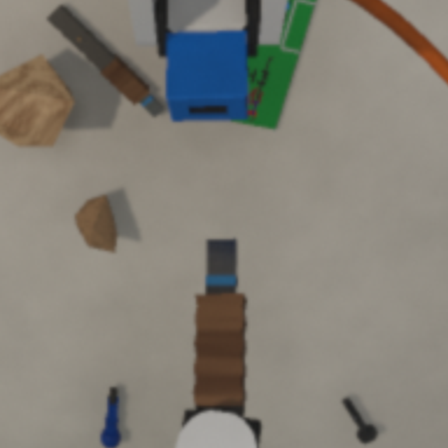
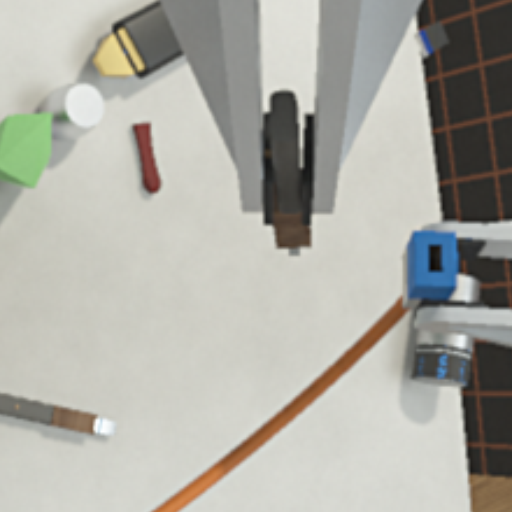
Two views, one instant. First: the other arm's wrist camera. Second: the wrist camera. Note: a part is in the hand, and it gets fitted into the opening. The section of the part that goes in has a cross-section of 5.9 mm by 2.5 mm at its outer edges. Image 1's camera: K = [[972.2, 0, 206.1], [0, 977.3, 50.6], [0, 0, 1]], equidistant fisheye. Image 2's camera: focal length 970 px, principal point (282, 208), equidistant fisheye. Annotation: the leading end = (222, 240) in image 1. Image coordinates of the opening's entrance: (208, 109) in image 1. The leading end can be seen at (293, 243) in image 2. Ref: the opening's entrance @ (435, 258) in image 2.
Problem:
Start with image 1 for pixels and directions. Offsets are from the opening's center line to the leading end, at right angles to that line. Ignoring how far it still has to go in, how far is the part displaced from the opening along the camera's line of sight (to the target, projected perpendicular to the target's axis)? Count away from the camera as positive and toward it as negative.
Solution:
+33.0 mm
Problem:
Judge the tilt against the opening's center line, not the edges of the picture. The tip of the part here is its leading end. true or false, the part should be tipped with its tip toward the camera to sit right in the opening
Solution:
false
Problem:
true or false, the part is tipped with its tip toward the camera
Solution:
true
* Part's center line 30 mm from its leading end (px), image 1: (220, 390)
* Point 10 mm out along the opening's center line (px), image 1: (208, 164)
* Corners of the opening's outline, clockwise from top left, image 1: (187, 106), (227, 105), (228, 113), (189, 114)
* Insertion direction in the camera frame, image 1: [0.00, -0.89, 0.45]
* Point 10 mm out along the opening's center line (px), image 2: (441, 246)
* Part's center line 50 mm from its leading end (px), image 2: (286, 155)
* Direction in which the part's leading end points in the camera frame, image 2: [0.03, 0.33, 0.94]
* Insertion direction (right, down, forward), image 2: [0.00, 0.31, 0.95]
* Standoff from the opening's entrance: 0.0139 m
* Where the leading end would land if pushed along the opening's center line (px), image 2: (293, 260)
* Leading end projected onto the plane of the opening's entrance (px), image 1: (221, 174)
